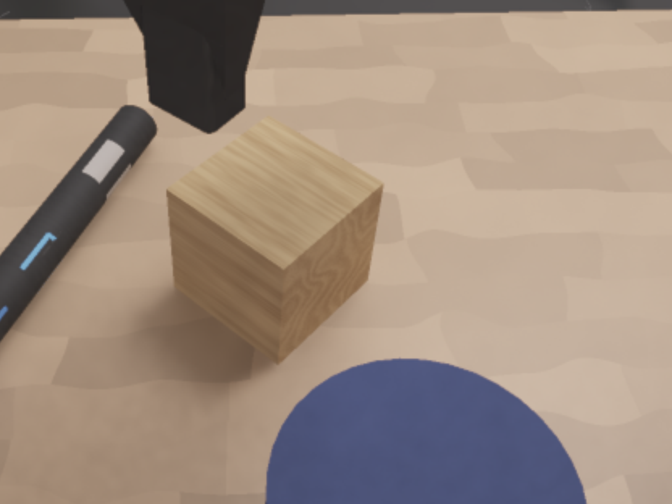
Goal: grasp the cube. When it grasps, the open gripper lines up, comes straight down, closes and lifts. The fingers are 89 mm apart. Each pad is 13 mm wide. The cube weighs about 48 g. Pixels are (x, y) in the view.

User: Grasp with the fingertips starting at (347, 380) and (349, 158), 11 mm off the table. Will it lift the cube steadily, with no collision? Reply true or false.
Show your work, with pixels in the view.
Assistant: Way in: clear.
The fingers overlap it by 32 mm from their tips.
They meet a corner or a slope.
That's too steep for friction to hold.
Answer: false
